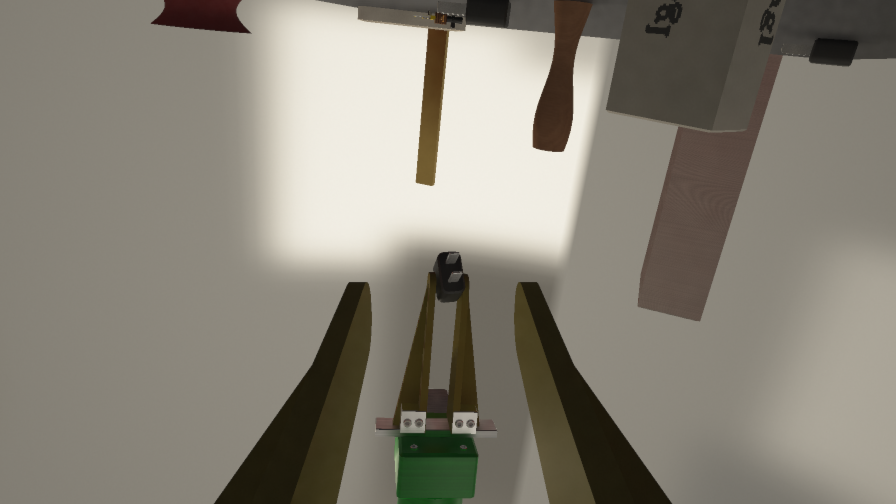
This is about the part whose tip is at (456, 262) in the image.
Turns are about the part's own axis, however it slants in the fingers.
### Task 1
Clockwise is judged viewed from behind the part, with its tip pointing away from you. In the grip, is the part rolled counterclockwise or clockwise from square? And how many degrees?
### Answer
8° clockwise
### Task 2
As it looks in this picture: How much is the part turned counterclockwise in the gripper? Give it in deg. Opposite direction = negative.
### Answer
8
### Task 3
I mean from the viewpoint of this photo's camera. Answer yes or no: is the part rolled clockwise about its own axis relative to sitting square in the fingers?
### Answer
no
